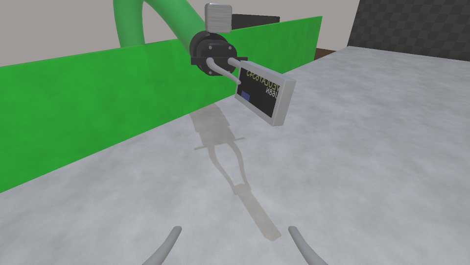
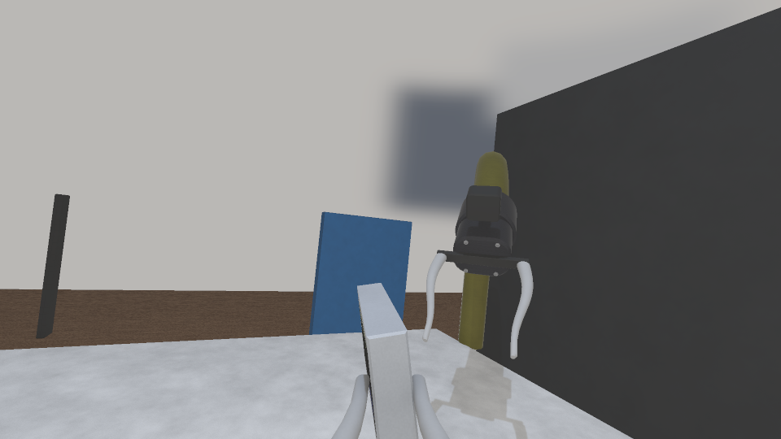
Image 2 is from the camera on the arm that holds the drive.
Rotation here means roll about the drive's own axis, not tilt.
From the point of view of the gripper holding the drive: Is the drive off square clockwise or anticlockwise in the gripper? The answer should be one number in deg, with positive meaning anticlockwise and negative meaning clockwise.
+6
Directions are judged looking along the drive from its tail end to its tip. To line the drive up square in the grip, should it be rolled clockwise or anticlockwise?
clockwise
